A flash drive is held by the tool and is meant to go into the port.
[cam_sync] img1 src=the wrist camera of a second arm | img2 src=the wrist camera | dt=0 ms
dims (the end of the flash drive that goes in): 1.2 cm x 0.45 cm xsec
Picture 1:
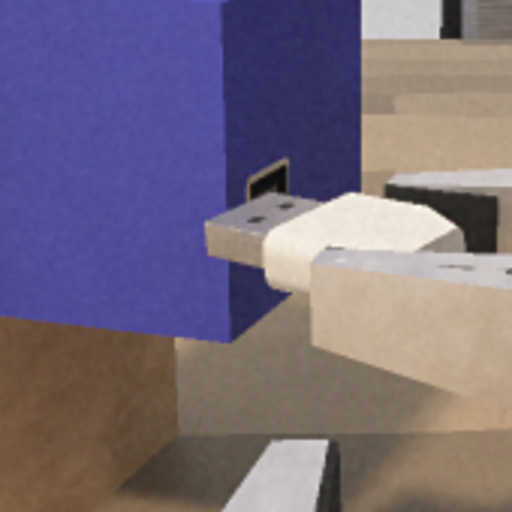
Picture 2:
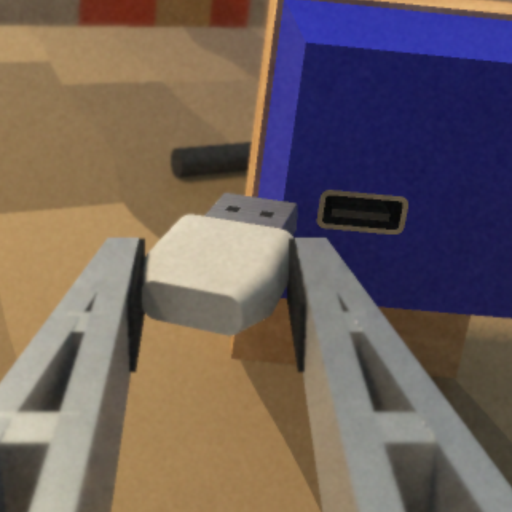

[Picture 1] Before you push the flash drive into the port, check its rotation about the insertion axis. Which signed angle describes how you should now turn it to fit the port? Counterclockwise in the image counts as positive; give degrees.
-6°
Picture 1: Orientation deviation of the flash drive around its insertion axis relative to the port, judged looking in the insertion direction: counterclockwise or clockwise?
counterclockwise
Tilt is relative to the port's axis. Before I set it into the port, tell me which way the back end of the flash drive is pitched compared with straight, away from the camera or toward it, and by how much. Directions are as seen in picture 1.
Toward the camera by 19°
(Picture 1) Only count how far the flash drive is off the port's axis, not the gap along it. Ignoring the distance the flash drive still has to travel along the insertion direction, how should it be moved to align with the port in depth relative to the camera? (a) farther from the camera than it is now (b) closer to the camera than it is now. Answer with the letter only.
a
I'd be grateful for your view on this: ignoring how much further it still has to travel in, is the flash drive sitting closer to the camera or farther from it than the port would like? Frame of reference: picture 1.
closer
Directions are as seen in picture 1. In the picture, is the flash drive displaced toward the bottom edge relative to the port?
Yes
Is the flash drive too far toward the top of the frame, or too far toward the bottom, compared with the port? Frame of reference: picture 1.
Too far toward the bottom
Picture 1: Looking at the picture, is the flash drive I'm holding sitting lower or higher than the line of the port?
lower
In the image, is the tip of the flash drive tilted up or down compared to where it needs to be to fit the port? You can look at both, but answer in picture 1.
up
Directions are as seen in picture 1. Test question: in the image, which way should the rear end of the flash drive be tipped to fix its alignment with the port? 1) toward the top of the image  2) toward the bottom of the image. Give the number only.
1
